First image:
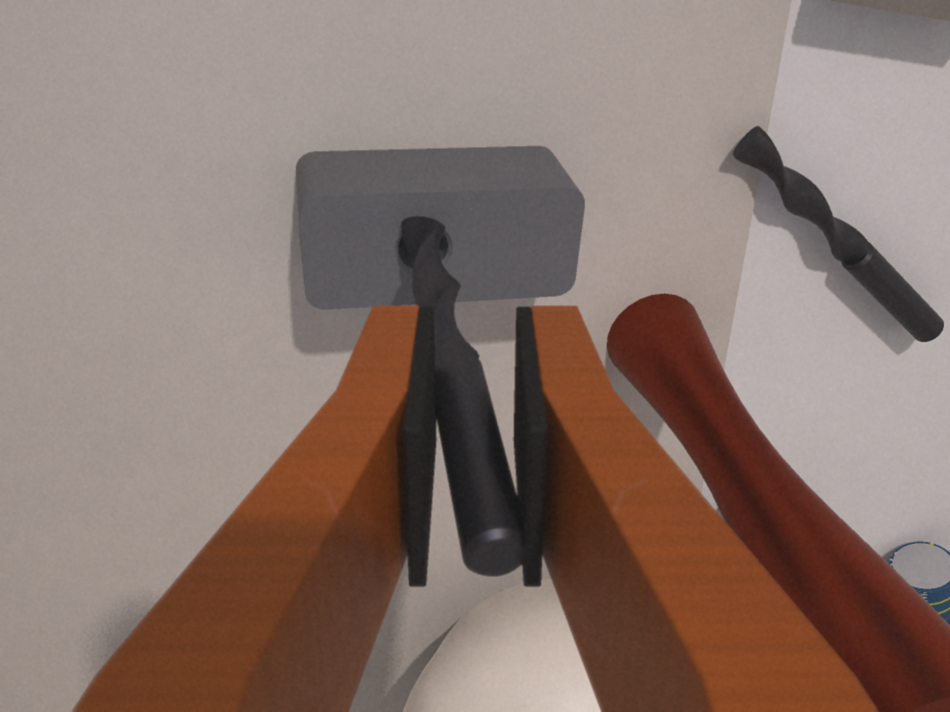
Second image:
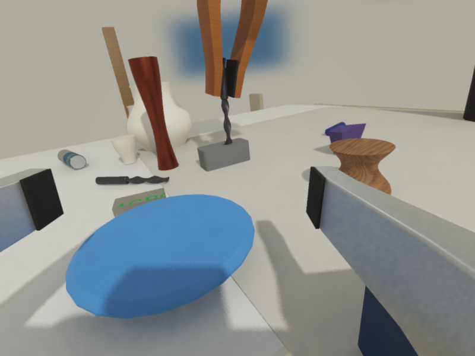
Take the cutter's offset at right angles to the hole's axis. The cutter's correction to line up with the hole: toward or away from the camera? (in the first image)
Away

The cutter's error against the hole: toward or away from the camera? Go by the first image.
Toward

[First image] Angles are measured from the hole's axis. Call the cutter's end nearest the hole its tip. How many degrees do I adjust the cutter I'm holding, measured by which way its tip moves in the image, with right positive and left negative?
-3.2°
